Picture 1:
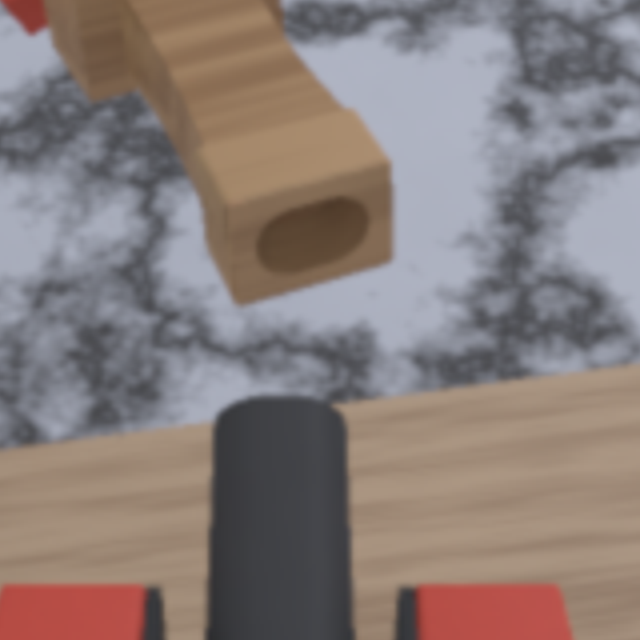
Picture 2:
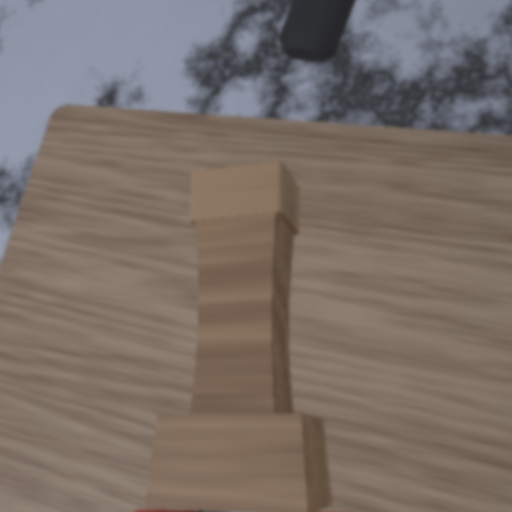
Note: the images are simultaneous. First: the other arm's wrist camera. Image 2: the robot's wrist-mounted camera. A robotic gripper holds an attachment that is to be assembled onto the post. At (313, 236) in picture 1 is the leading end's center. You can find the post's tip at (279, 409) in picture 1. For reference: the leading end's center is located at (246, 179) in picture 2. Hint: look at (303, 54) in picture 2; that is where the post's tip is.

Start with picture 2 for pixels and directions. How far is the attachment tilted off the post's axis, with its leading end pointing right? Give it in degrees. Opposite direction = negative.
-19

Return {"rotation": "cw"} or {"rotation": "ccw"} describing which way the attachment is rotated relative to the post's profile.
{"rotation": "cw"}

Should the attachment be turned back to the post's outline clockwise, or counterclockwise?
counterclockwise

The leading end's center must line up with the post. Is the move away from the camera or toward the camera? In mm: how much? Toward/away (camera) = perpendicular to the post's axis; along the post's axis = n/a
3.8 mm toward

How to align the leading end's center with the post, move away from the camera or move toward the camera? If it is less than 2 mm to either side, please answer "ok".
toward

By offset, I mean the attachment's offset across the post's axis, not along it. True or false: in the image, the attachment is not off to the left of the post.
False

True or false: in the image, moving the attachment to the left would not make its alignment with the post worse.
False

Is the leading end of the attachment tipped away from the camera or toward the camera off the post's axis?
away

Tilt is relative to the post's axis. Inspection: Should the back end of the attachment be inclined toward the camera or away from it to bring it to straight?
The back end should be inclined 5° away from the camera.

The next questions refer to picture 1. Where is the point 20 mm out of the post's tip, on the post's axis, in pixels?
(279, 231)

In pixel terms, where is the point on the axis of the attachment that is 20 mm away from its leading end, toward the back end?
(241, 115)

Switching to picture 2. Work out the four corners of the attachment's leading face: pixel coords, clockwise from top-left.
(189, 170), (282, 158), (300, 187), (216, 196)

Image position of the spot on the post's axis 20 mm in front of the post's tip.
(261, 163)

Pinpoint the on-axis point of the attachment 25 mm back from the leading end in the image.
(244, 323)

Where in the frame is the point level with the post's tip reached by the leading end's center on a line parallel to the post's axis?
(291, 62)

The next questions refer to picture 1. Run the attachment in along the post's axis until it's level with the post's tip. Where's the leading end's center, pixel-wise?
(317, 431)

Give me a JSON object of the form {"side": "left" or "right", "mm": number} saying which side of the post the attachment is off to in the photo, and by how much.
{"side": "right", "mm": 2.9}

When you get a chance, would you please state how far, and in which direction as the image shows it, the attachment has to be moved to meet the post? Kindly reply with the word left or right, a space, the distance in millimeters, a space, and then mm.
left 2.9 mm
